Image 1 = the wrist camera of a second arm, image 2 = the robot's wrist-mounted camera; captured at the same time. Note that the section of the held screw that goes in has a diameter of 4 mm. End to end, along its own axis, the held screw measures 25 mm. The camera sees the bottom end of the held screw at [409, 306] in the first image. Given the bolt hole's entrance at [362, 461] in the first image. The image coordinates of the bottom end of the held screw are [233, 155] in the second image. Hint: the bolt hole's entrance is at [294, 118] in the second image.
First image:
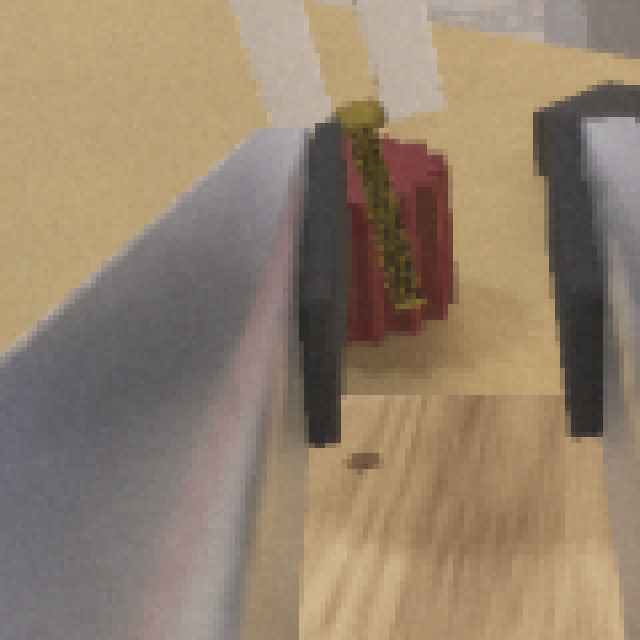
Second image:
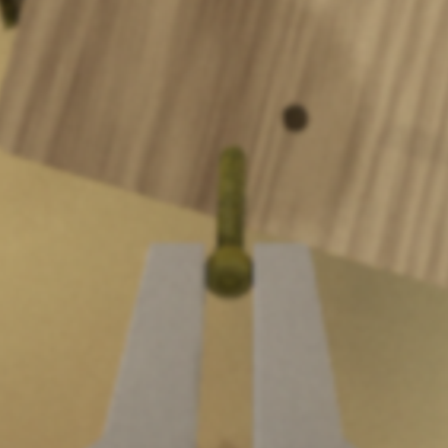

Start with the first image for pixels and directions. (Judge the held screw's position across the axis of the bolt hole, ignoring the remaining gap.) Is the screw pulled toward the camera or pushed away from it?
pushed
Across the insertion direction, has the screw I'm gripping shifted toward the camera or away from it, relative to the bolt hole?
It has shifted away from the camera.
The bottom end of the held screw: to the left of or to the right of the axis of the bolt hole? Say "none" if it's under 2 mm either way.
right
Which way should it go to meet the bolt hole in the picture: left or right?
Left
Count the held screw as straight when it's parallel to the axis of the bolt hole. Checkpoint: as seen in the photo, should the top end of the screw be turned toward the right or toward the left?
right
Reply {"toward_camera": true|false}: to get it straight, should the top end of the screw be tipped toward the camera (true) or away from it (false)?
{"toward_camera": true}
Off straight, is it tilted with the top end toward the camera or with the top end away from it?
Top away
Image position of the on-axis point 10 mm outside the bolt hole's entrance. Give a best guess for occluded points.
[356, 385]
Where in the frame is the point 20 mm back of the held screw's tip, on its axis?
[366, 146]
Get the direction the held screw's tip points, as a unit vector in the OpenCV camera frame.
[0.26, 0.94, -0.23]
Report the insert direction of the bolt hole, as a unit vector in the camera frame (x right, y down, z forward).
[0.05, 0.96, 0.28]
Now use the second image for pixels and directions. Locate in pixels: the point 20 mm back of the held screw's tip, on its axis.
[229, 253]
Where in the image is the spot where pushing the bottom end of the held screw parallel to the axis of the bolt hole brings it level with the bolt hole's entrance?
[252, 144]
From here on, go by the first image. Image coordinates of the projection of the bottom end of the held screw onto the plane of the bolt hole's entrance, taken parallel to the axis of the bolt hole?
[417, 439]
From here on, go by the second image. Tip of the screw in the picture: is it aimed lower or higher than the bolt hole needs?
higher
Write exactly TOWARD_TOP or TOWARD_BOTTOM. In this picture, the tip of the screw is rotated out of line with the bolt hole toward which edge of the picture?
TOWARD_TOP
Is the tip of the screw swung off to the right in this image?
No.
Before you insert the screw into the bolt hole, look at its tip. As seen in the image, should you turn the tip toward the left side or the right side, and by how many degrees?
The right side, 8 degrees
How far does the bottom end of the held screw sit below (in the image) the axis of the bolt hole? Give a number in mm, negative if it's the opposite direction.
4
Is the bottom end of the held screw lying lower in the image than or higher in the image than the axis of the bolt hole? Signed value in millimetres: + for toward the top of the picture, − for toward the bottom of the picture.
-4
